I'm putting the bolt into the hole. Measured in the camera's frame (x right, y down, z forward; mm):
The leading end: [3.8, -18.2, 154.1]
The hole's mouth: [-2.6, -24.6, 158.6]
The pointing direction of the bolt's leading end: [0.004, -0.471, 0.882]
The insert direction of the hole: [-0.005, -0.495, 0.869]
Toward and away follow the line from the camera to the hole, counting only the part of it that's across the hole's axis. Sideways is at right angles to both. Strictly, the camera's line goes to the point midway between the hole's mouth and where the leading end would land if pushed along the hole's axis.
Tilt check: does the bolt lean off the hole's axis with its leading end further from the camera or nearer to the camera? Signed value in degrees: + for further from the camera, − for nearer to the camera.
2

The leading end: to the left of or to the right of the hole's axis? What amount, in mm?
6 mm right

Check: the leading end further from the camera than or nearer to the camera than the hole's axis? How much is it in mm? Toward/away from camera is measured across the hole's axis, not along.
3 mm further
